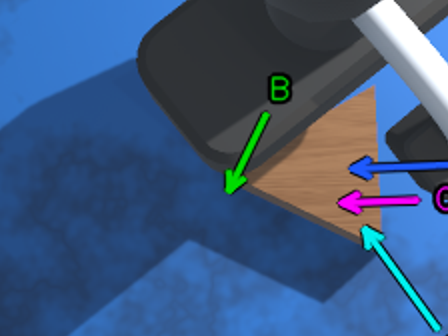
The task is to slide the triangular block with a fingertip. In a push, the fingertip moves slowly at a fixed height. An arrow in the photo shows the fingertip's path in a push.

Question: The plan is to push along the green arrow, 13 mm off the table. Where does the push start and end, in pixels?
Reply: From [265, 115] to [229, 189]

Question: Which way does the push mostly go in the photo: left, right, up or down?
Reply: down

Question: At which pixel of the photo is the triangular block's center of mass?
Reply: [326, 172]

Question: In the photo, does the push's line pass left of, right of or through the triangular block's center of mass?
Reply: Left of it

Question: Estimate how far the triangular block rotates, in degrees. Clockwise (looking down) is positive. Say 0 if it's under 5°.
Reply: -18
